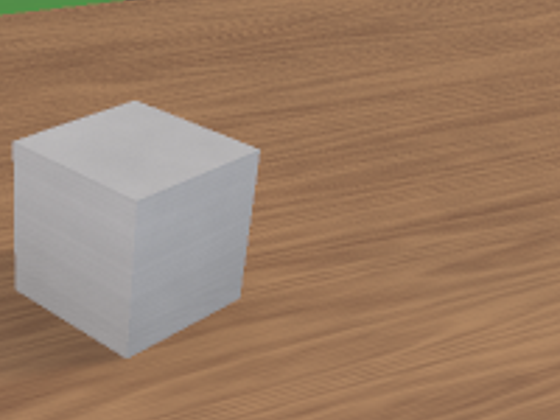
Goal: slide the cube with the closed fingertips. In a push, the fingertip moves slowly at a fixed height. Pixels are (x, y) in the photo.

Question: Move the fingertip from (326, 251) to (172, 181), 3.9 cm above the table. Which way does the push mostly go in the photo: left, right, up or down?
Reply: left

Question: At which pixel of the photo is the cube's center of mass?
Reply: (131, 223)

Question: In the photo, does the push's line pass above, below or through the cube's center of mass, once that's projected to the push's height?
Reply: Through it

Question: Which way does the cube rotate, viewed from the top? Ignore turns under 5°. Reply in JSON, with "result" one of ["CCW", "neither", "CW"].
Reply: {"result": "neither"}
